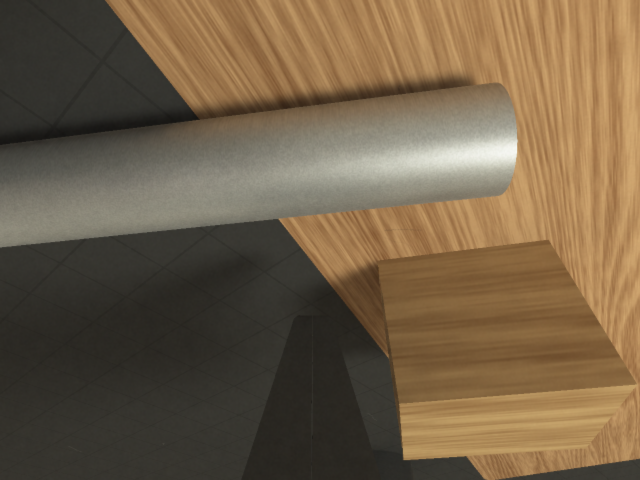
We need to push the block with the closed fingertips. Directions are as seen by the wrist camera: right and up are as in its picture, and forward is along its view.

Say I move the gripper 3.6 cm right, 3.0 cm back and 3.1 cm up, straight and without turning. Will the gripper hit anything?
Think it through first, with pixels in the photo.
Path of the gripper's tip: (312, 319) to (457, 215)
Height above the table: 3.9 cm to 3.9 cm
Nothing is in the way.
Answer: No
